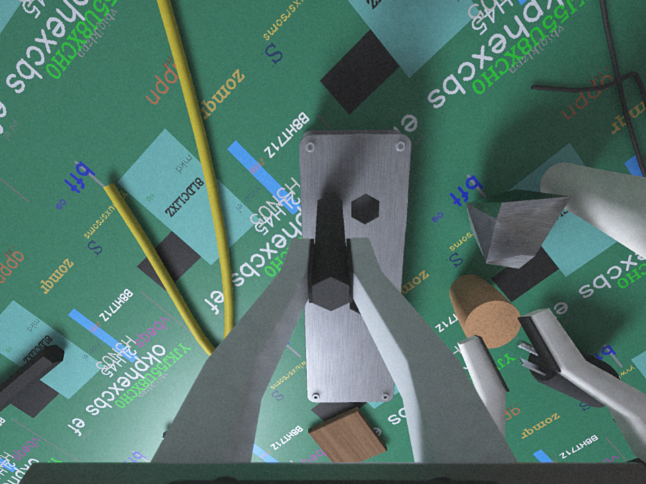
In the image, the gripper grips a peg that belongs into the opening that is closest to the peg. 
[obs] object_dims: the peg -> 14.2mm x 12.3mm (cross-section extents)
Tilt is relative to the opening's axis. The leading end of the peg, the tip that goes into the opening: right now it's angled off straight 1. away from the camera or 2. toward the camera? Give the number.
2

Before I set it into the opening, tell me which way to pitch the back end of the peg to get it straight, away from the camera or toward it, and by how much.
Toward the camera by 8°

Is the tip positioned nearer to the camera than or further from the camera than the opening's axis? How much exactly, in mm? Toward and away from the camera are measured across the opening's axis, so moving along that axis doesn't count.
6 mm nearer

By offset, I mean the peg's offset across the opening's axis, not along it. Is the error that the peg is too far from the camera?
No

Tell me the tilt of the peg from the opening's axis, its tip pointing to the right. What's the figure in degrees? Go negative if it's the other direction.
2

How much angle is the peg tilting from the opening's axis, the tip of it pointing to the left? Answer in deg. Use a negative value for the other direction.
-2
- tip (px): (329, 206)
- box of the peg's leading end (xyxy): [317, 194, 342, 218]
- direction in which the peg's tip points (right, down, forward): [0.01, -0.48, 0.88]
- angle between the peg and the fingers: 0°
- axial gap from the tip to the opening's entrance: 2 mm
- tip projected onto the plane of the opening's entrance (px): (329, 205)
